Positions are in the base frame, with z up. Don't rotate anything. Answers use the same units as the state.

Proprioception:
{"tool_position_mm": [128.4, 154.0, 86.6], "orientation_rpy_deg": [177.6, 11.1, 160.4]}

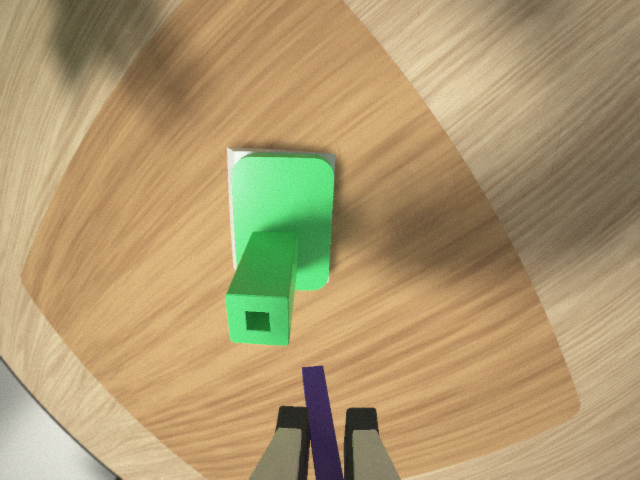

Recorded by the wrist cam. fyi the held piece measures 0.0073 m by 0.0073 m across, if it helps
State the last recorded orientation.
[177.6, 11.1, 160.4]
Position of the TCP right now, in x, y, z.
[128.4, 154.0, 86.6]
